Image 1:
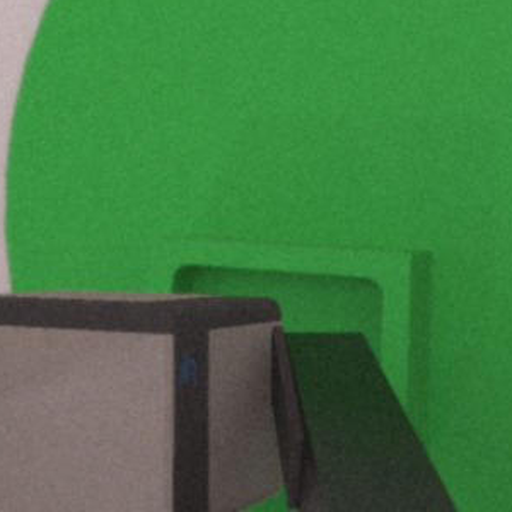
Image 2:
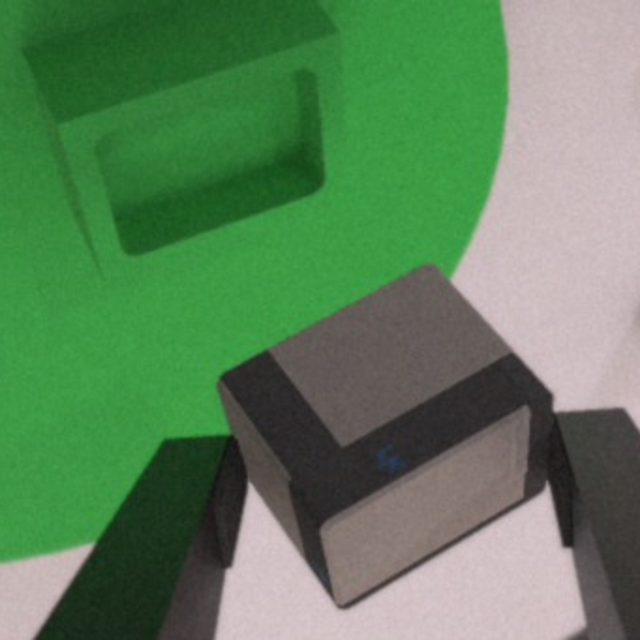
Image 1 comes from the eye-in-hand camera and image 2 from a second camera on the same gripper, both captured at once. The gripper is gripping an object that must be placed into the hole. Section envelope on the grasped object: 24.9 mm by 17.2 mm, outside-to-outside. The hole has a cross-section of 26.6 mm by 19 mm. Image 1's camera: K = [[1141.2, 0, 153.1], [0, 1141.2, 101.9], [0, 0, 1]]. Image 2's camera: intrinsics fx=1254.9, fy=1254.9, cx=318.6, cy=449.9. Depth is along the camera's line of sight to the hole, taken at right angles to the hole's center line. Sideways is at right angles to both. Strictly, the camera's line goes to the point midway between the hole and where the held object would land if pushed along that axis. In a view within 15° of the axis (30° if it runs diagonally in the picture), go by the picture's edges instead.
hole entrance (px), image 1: [271, 349]
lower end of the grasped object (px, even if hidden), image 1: [162, 386]
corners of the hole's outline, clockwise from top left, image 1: [173, 262], [383, 278], [378, 444], [165, 416]
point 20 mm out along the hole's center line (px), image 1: [213, 368]
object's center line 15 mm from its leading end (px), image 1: [70, 405]
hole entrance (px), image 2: [216, 166]
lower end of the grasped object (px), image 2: [333, 367]
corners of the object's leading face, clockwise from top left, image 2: [216, 375], [428, 260], [434, 361], [244, 467]
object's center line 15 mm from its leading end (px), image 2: [414, 470]
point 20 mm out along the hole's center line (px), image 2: [281, 279]
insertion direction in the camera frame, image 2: [-0.39, -0.73, 0.55]
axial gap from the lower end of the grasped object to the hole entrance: 33.8 mm
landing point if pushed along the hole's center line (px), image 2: [216, 164]
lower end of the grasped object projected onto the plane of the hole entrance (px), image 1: [271, 351]
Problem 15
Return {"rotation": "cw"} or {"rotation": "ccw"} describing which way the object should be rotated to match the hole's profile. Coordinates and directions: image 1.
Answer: {"rotation": "cw"}
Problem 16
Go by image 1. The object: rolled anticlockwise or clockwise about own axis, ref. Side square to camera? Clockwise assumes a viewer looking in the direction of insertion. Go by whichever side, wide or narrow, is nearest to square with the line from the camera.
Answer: clockwise
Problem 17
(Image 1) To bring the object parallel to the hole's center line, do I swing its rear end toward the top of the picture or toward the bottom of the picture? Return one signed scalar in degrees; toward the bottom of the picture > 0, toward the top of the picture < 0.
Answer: 3
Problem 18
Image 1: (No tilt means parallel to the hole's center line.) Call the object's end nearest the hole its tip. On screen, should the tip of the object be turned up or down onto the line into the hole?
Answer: up
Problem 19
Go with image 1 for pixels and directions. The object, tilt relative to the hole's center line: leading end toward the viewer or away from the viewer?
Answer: toward
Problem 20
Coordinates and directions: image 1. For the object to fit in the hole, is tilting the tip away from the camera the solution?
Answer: Yes
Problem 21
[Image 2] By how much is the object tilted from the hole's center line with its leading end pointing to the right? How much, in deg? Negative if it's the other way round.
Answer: -7
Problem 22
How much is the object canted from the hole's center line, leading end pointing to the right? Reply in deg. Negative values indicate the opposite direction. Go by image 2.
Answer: -7
